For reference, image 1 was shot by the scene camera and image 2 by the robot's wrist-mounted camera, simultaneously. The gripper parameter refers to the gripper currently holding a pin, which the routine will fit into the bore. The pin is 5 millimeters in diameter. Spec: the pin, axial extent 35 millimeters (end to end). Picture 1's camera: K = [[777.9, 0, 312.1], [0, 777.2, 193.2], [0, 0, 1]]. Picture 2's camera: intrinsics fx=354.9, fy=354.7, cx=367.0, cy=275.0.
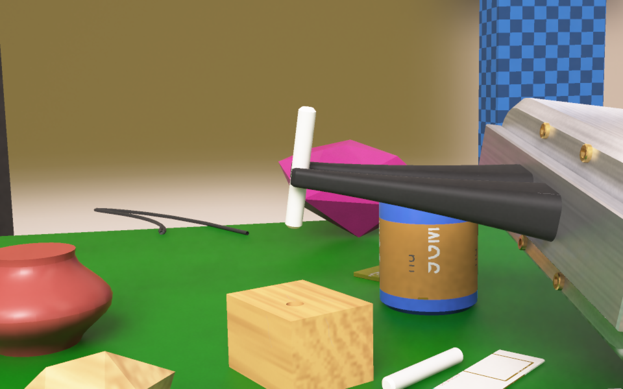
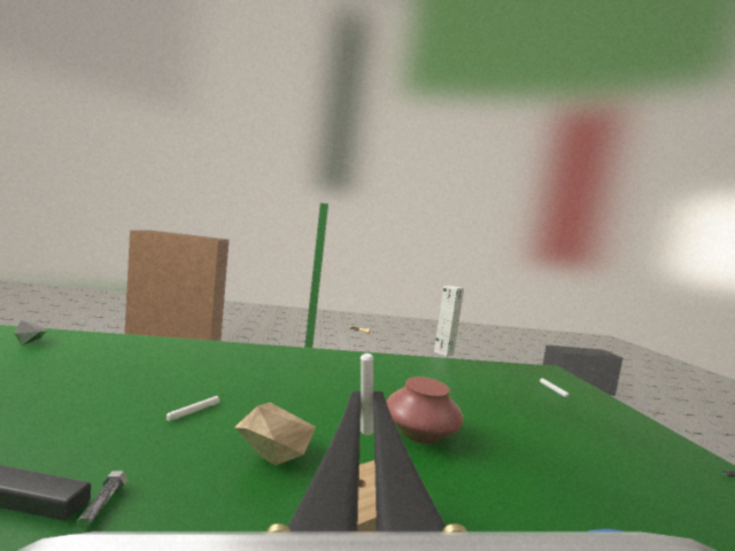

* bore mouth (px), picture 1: (295,303)
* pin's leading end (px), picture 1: (293,227)
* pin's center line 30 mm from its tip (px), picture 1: (305,125)
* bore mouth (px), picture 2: (360,483)
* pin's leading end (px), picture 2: (367,432)
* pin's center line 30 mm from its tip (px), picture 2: (367,367)
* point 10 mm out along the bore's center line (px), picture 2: (363,461)
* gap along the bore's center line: 23.0 mm
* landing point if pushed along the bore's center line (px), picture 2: (360,483)
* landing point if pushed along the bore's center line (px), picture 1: (295,303)

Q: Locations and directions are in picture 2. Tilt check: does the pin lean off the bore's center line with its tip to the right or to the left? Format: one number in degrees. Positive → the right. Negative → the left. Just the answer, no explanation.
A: 6

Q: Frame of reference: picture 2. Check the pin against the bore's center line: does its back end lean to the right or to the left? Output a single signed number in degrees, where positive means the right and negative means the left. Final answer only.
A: -6

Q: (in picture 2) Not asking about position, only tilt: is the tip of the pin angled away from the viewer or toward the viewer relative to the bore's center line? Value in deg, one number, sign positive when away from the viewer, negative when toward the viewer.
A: 8

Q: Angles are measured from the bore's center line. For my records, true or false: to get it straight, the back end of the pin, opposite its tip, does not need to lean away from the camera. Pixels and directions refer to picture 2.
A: False
